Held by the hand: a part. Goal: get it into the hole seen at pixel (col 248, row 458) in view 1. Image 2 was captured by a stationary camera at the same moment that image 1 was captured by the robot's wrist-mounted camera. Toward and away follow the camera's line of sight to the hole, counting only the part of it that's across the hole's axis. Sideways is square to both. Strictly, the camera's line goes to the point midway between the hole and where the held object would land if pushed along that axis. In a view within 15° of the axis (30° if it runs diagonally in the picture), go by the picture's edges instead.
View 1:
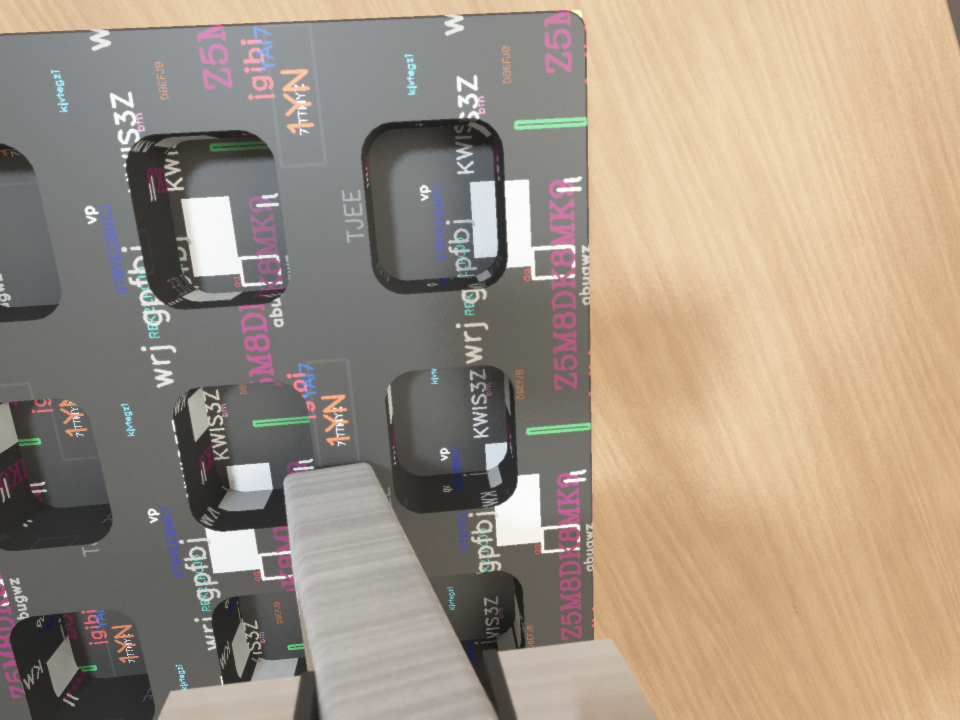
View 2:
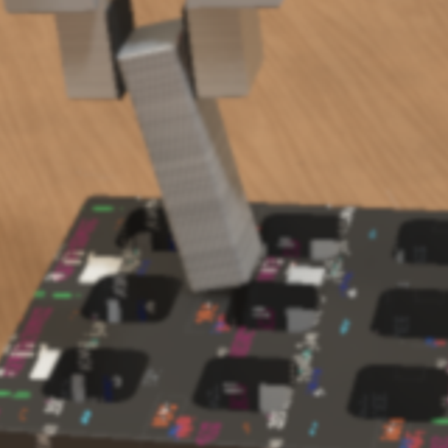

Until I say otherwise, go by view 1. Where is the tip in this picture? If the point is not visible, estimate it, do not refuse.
[332, 518]
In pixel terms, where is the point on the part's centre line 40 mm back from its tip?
[374, 660]
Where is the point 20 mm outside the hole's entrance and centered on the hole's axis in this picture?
[214, 513]
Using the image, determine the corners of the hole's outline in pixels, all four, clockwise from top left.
[167, 389], [303, 379], [322, 522], [194, 534]
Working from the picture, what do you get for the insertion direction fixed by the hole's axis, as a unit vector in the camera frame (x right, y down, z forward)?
[-0.09, -0.26, 0.96]
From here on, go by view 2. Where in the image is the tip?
[227, 271]
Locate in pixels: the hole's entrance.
[274, 305]
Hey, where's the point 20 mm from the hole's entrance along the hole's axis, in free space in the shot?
[273, 232]
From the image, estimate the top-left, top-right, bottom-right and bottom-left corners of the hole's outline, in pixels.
[238, 278], [328, 283], [311, 333], [219, 328]
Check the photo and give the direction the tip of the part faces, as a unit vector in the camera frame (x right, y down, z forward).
[0.31, 0.84, 0.44]
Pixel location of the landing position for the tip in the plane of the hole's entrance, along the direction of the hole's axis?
[227, 282]
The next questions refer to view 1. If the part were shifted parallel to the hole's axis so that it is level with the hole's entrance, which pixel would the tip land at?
[334, 510]
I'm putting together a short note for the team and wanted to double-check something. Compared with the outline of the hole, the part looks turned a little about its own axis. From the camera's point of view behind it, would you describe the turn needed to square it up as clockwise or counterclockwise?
Counterclockwise
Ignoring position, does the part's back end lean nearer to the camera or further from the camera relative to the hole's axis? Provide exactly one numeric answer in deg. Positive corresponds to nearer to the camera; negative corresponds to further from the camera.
8
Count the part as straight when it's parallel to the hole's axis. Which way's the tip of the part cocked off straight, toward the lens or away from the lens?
Away
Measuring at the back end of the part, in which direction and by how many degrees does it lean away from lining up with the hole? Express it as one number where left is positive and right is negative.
-13°
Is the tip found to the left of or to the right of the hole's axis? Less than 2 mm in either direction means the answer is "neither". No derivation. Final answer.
right
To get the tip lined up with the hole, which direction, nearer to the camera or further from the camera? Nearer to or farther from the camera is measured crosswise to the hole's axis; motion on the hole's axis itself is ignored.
nearer
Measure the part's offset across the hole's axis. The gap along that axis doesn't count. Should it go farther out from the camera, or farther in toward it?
Farther in toward the camera, 4 mm.
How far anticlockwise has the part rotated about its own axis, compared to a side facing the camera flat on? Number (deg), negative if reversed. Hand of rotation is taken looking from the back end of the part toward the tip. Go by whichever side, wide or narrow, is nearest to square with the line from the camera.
-10
